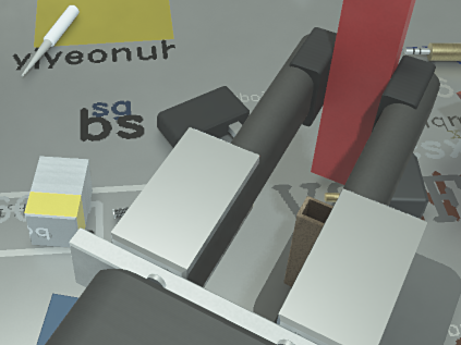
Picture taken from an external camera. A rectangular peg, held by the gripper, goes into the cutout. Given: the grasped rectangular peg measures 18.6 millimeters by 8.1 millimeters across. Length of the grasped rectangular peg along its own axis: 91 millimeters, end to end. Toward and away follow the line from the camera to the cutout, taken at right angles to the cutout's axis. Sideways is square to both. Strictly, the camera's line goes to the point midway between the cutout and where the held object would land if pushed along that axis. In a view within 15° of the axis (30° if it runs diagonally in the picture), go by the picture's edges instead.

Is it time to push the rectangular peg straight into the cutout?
Yes. It's lined up and straight, so guide it straight in.
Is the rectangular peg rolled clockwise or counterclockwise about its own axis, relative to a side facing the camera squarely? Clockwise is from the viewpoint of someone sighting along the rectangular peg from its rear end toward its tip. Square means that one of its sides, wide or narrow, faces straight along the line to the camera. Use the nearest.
clockwise
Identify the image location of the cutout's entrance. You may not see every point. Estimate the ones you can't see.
(328, 215)
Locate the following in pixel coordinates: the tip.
(338, 174)
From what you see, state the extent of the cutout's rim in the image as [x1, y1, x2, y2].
[301, 199, 356, 233]
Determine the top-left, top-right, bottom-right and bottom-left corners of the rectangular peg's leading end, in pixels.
(318, 157), (367, 176), (359, 191), (310, 172)
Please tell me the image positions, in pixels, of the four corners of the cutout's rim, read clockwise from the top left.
(309, 199), (356, 218), (348, 233), (301, 213)
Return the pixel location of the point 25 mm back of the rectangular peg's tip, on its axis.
(349, 126)
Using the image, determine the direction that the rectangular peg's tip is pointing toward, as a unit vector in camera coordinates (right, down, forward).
[0.05, 0.71, 0.70]
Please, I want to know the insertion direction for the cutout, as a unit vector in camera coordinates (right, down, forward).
[0.05, 0.71, 0.71]
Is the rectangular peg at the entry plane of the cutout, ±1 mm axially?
no
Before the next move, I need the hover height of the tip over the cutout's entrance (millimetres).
25.4
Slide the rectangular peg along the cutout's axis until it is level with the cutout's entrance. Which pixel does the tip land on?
(328, 215)
